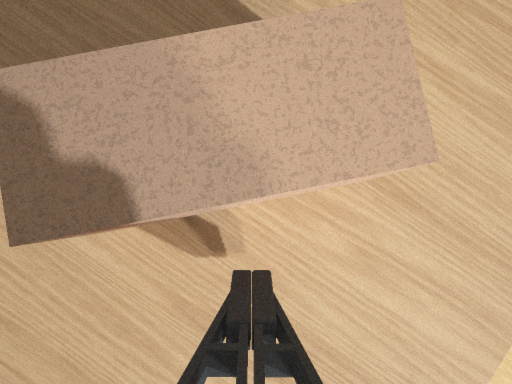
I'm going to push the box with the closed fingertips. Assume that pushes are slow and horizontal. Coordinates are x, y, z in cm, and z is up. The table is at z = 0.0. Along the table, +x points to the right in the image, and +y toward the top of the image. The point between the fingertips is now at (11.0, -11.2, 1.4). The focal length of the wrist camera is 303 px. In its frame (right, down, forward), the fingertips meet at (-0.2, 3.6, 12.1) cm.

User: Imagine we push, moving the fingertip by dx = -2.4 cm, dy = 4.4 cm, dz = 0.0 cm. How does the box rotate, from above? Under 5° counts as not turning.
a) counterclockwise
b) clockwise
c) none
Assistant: b

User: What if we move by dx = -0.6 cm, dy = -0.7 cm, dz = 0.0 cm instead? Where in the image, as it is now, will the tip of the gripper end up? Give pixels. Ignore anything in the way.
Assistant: (236, 299)

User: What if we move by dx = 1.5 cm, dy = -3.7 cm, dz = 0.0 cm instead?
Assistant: (291, 379)
